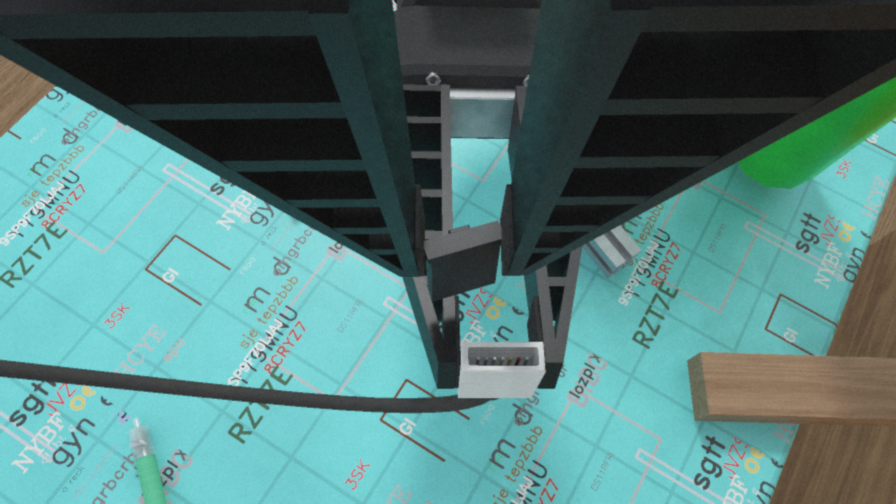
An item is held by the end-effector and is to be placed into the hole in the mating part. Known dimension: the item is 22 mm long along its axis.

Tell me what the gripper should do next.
Swing the item's rear end 2° to the right and 3° toward the viewer, pivoting on its leading end. Roll it 18° clockwise, as seen from its rear end. Move the item 14 mm to the right and 16 mm toward the viewer. Then push it straight in.
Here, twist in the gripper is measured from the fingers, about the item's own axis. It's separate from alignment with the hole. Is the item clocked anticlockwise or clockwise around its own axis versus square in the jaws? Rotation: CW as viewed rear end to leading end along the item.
Anticlockwise
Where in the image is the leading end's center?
(461, 285)
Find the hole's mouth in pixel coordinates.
(503, 356)
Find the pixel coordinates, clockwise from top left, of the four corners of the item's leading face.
(427, 287), (489, 269), (495, 283), (432, 302)
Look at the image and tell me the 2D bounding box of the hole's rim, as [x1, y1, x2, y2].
[467, 346, 539, 365]
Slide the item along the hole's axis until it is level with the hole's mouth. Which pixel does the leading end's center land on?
(461, 287)
